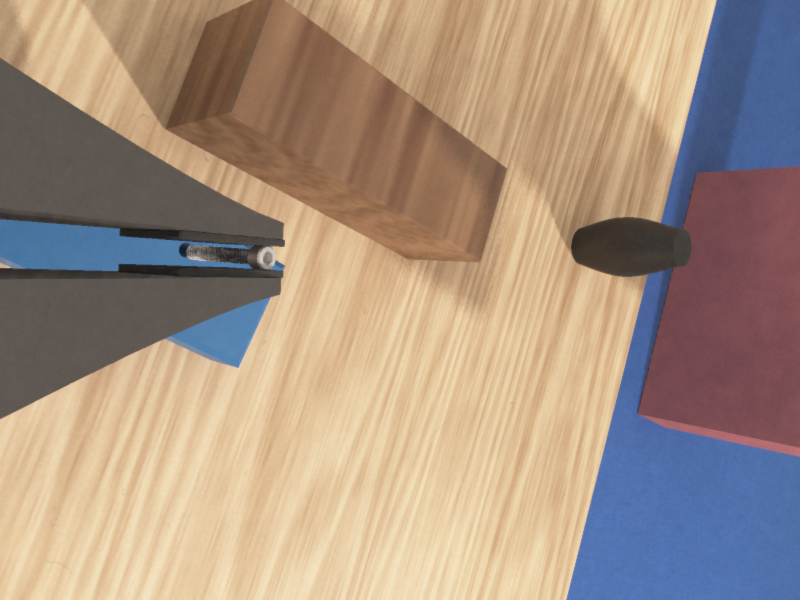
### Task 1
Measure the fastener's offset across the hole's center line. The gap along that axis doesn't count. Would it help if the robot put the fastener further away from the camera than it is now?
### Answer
Yes
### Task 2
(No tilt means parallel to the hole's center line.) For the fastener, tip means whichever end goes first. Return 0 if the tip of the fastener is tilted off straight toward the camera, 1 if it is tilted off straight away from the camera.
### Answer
0
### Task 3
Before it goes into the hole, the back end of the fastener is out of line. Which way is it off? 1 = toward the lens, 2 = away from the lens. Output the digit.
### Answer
2
